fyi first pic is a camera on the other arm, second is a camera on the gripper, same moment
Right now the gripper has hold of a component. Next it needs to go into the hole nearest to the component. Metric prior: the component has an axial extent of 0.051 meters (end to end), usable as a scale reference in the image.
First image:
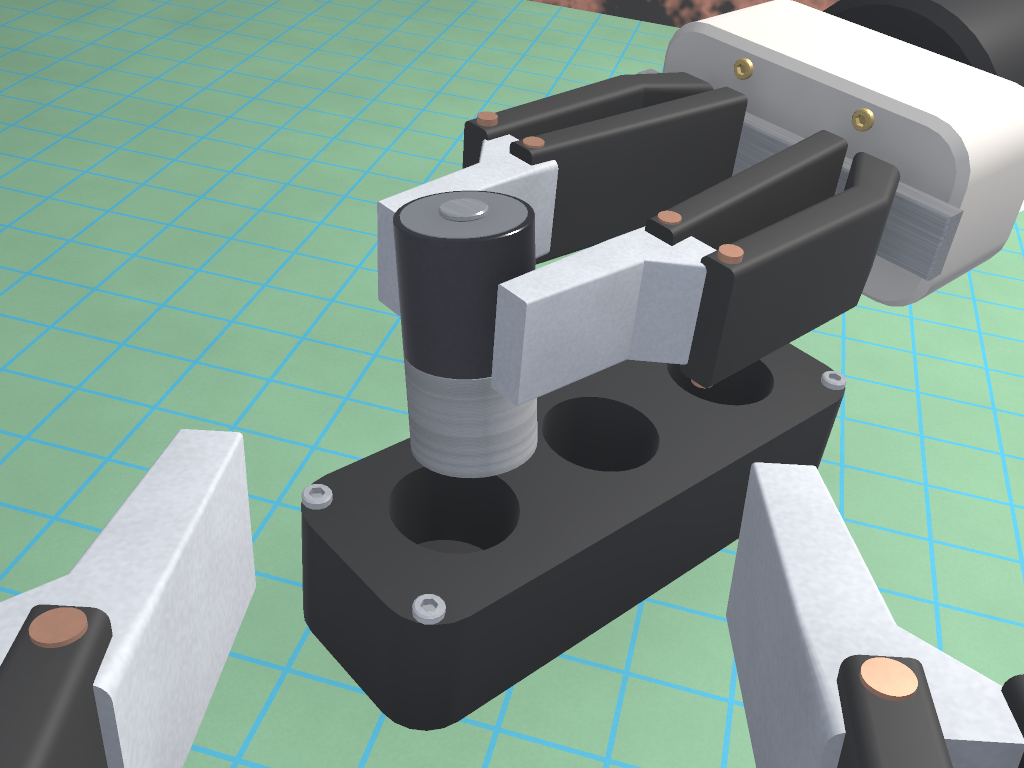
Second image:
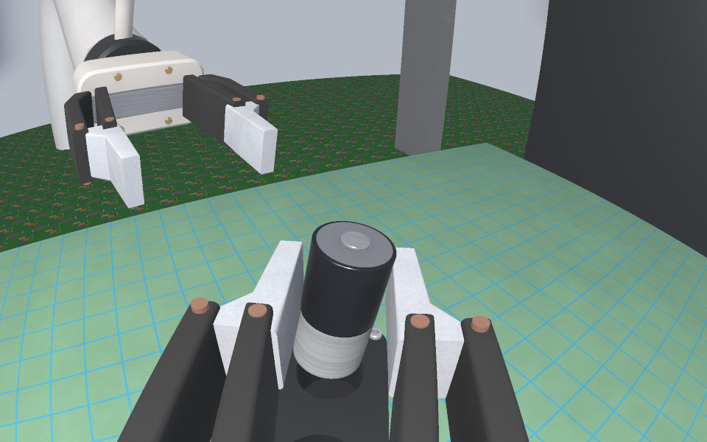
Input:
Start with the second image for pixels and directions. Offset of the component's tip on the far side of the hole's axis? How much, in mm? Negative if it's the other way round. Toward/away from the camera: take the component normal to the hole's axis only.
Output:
-3

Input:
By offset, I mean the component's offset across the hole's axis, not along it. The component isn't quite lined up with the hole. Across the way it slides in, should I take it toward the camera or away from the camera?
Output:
away

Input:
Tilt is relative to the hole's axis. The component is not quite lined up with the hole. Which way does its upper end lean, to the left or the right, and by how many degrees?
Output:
To the right, 9°

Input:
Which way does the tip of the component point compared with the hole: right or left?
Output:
Left
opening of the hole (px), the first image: [454, 506]
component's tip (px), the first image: [474, 443]
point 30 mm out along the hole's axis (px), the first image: [465, 393]
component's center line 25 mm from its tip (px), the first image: [469, 335]
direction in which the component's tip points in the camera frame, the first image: [0.02, 0.87, 0.49]
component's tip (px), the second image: [327, 351]
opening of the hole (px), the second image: [329, 371]
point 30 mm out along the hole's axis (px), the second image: [329, 320]
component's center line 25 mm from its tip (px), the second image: [339, 304]
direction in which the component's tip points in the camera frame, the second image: [-0.20, 0.85, 0.49]
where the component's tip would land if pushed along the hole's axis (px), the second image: [327, 377]
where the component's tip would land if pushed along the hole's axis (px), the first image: [468, 501]
